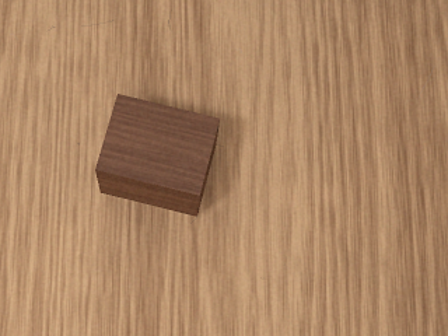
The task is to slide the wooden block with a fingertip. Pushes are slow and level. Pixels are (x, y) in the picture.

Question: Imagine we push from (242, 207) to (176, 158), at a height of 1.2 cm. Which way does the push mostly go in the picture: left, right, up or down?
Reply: left

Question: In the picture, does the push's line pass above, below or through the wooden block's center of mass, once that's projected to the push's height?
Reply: Above it

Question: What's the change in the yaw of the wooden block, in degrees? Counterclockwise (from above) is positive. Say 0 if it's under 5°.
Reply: 26
